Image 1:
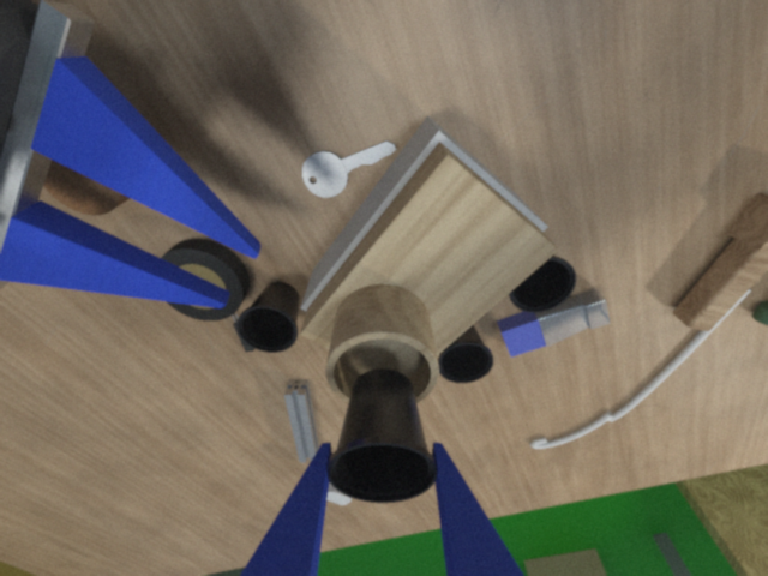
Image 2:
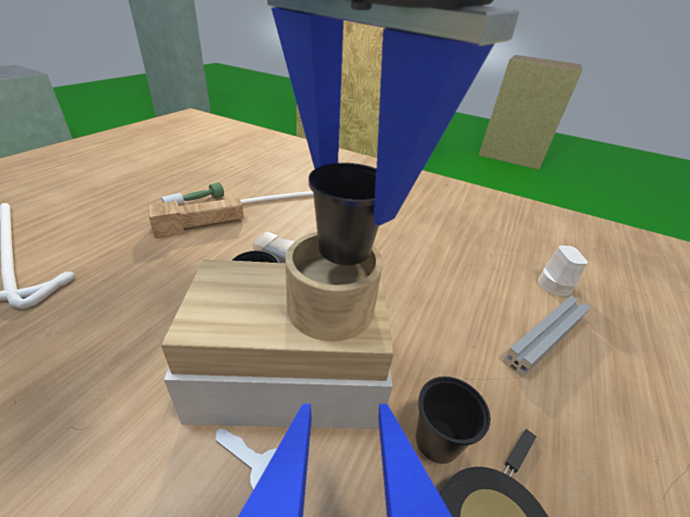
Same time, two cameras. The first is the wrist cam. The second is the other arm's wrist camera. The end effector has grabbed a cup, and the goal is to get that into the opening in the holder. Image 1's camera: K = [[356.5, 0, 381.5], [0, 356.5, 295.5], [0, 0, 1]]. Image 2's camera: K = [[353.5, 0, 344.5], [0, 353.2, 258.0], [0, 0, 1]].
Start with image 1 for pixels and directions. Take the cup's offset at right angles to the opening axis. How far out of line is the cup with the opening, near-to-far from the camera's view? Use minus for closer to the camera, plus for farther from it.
+5.7 mm
